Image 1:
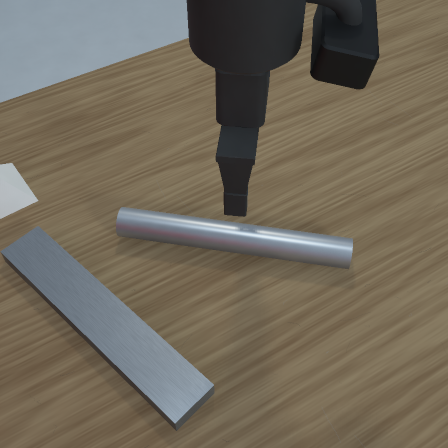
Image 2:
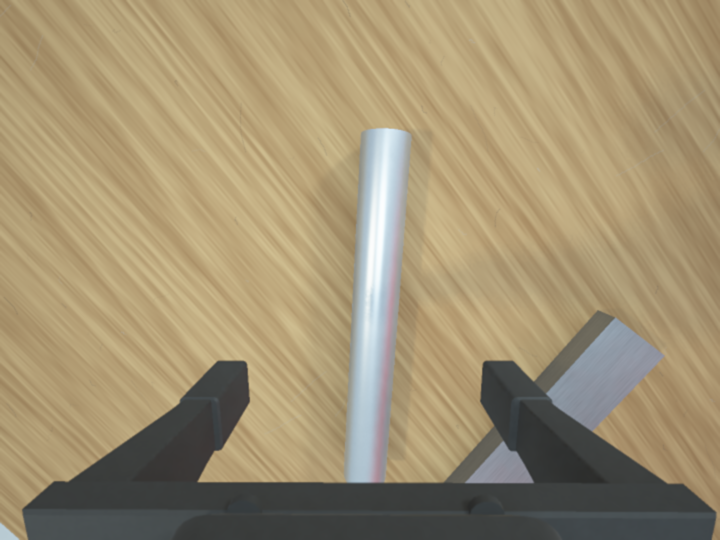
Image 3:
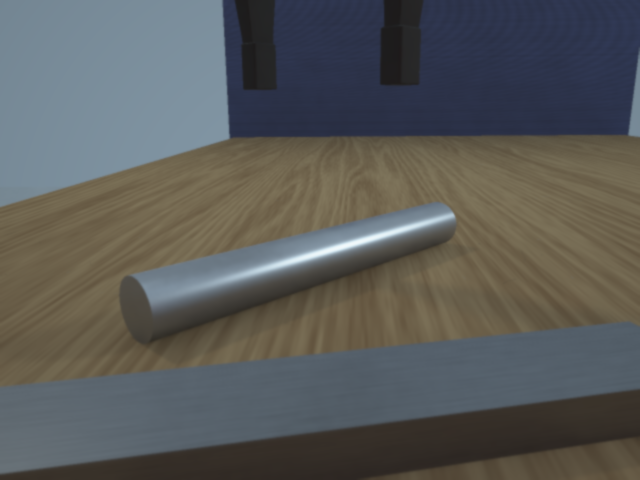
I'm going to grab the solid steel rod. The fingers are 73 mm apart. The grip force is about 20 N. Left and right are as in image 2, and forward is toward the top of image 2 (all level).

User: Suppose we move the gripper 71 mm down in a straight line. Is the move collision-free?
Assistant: Yes
